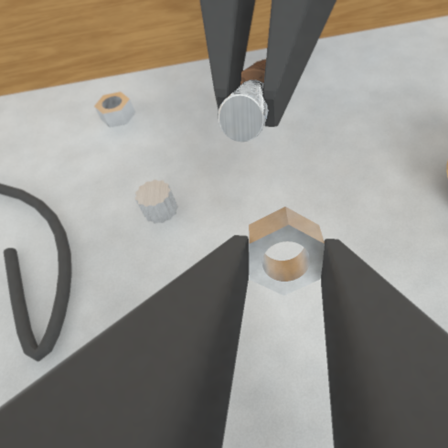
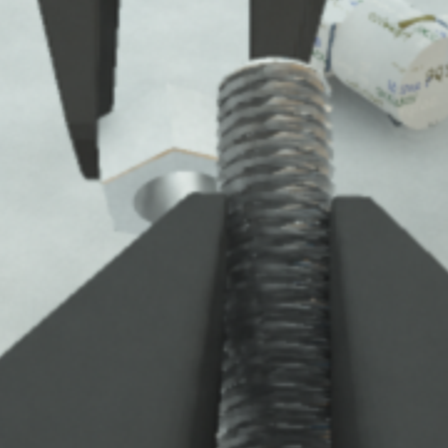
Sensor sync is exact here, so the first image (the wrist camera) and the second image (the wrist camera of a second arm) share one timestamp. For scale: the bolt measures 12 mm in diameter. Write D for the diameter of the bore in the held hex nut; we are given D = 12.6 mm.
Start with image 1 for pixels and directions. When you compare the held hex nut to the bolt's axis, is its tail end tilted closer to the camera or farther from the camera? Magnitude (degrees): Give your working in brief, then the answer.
Leading end at (283, 241)
10 mm back along its center line: (286, 261)
If it were straight, that would be at (282, 257)
The difference has a component of 3.1 px farther from the camera
At about 3.45 px/mm, that's 3.1 / 3.45 = 0.9 mm
Its tail end leans asin(0.9 / 10) = 5° that way, so its leading end points closer to the camera
So: Farther, 5°

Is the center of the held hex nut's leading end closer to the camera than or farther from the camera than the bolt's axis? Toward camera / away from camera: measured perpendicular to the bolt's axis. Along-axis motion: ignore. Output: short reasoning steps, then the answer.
Image 1: leading end at (283, 241), bolt at (240, 118)
Image 2: leading end at (181, 200), bolt at (273, 88)
Let g be the gap along the axis, d the offset away from image 1's camera, and s the offset to the right in image 1
s ≈ 17.6 mm
In image 1 it looks 19.9 mm out along the axis: 0.19 g + 0.9 d - 0.39 s = 19.9
In image 2 it looks -14.1 mm out along the axis: 0.84 g - 0.54 d - 0.1 s = -14.1
Solving: g = 3.9 mm, d = 28.9 mm
So: Farther

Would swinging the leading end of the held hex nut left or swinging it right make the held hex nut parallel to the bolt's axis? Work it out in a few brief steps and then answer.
Leading end at (283, 241)
10 mm back along its center line: (286, 261)
If it were straight, that would be at (282, 257)
The difference has a component of 4.8 px right
At about 3.84 px/mm, that's 4.8 / 3.84 = 1.2 mm
Its tail end leans asin(1.2 / 10) = 7° that way, so its leading end points left
So: Right
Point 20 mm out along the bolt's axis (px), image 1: (230, 134)
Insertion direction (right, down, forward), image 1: [0.02, -0.48, 0.88]
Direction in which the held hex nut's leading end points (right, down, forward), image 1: [-0.08, -0.58, 0.81]
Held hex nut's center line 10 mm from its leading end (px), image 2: (175, 139)
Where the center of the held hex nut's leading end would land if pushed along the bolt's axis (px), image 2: (181, 227)
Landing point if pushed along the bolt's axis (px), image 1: (283, 236)

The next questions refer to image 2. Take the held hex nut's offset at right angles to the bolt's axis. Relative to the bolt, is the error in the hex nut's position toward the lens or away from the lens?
Away from the lens

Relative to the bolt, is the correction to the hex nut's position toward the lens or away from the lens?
Toward the lens
